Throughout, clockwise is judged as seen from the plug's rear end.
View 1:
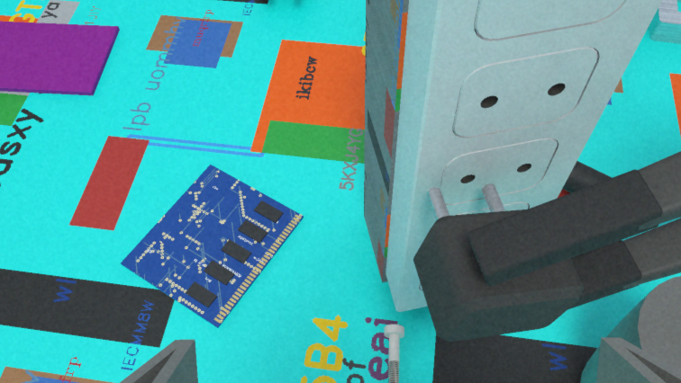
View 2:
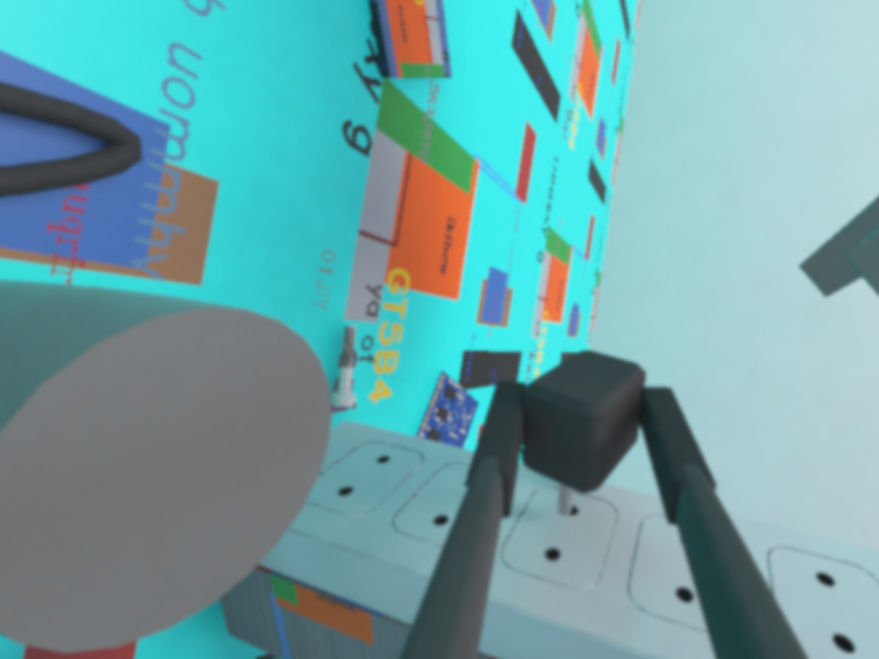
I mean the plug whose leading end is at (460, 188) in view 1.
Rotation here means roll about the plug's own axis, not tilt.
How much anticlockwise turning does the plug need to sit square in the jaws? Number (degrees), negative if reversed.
30.4
